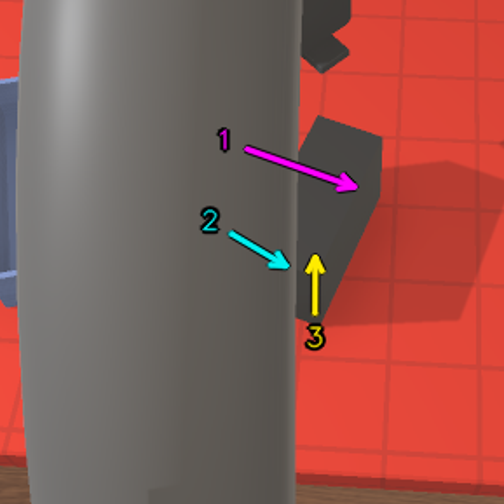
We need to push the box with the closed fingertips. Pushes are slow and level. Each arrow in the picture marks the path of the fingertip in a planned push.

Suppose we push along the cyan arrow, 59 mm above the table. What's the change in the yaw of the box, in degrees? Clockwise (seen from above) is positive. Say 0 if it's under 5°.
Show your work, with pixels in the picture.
The push goes from (231, 233) to (286, 266).
In the picture, it goes mostly right.
The center of mass is at (318, 221). Projected to the push's height, it's at (317, 203).
The push's line passes below the center of mass.
Pushing right, below the center of mass, turns it counterclockwise.
Answer: -29
